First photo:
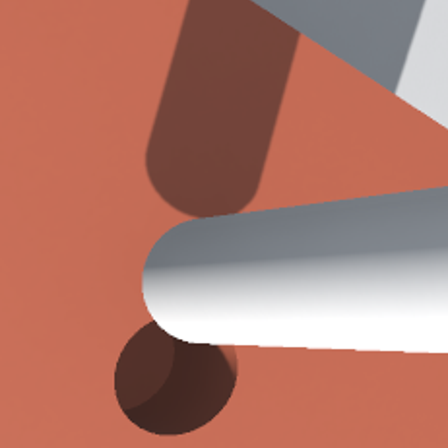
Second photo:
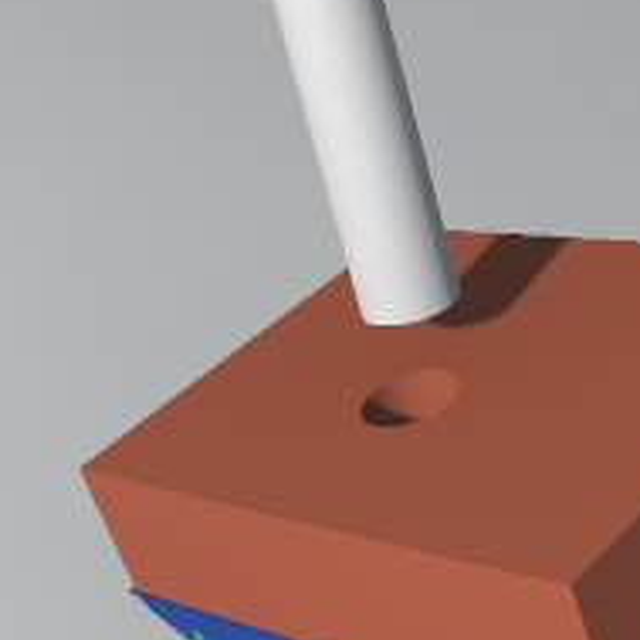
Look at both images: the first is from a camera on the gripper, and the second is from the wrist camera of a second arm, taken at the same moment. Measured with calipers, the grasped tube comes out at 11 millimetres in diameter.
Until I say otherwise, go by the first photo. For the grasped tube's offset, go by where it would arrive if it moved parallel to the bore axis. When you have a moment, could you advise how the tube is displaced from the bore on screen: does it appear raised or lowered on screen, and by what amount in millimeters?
Raised, 8.6 mm
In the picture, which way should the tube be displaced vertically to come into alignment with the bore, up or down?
Down
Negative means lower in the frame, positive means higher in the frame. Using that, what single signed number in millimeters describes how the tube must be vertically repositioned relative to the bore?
-8.6 mm
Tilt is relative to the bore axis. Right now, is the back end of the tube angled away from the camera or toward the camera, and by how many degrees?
Away from the camera, 2 degrees
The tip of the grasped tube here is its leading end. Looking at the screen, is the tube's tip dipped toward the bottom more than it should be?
Yes
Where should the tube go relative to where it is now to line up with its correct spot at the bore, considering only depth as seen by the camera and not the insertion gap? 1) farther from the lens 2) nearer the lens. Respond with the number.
1
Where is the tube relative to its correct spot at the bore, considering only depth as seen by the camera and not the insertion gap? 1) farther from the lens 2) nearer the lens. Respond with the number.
2
